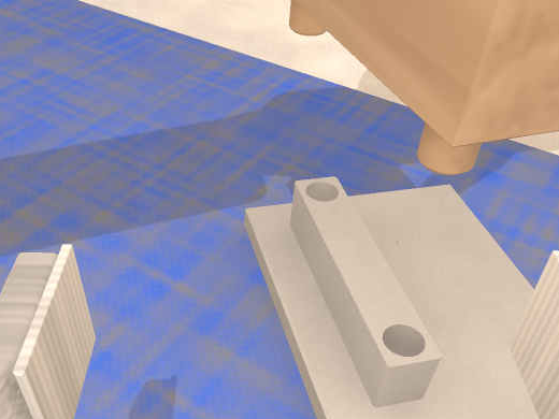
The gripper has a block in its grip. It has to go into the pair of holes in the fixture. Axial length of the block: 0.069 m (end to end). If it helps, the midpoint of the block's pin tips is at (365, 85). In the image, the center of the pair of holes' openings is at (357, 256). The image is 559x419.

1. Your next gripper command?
Twist the block 4.5° clockwise, as seen from its top. Shift the block 5 mm right and 4 mm away from the camera. Then slide it straight in.
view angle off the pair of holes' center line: 50.0°
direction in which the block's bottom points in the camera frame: [-0.03, 0.69, 0.73]
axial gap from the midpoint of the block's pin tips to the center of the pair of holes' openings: 38 mm
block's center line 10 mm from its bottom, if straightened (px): (378, 17)
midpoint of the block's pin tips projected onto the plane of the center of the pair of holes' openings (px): (330, 264)
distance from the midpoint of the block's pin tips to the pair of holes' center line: 7 mm
